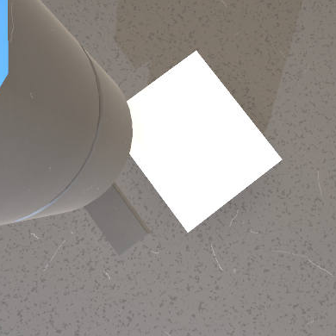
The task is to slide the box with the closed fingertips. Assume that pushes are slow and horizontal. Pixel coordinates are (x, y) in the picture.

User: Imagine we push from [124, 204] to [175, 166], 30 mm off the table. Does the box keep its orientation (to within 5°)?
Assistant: Yes

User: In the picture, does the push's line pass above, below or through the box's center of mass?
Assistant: Through it

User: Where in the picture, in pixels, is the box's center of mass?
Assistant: [195, 148]

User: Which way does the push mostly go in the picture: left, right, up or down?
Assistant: right
